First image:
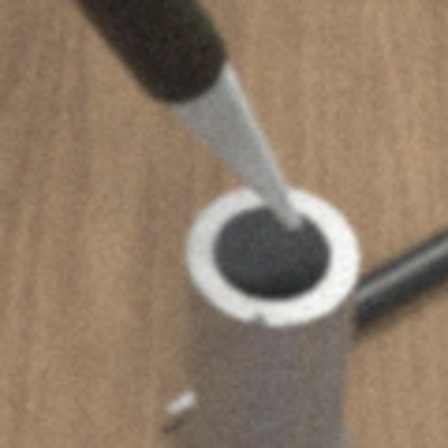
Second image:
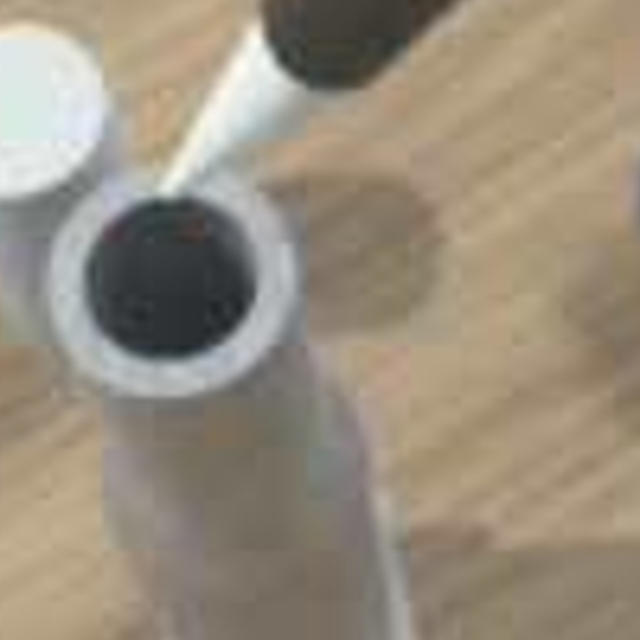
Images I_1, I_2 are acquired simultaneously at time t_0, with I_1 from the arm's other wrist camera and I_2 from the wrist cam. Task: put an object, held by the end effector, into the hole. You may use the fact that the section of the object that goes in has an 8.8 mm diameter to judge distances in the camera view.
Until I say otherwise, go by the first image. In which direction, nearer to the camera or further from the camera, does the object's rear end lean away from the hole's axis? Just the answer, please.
nearer
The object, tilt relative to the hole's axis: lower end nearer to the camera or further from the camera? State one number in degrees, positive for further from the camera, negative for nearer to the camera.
15
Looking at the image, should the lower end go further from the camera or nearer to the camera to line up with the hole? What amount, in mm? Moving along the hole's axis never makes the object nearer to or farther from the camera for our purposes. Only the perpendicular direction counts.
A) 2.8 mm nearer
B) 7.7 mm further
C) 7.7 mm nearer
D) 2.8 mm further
D
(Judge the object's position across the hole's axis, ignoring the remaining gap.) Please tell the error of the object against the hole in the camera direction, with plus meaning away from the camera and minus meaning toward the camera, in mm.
-2.8 mm
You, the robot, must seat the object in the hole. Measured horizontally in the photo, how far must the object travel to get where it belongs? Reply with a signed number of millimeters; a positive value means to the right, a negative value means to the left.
-2.7 mm
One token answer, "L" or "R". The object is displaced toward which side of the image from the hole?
R
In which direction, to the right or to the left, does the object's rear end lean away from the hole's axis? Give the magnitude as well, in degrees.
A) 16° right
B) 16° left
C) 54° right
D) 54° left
B
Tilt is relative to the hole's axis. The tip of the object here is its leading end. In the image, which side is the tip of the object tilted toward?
Right
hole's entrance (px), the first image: (271, 253)
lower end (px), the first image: (294, 222)
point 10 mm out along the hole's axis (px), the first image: (273, 206)
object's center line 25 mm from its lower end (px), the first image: (236, 140)
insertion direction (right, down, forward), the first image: [0.14, 0.70, 0.70]
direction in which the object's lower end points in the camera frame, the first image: [0.44, 0.48, 0.76]
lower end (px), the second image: (171, 189)
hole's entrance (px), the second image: (171, 277)
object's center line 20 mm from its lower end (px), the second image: (233, 124)
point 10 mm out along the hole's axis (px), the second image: (157, 235)
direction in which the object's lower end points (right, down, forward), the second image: [-0.35, 0.34, 0.87]
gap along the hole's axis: 10.9 mm
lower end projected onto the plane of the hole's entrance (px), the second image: (185, 236)
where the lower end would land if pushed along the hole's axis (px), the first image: (292, 272)
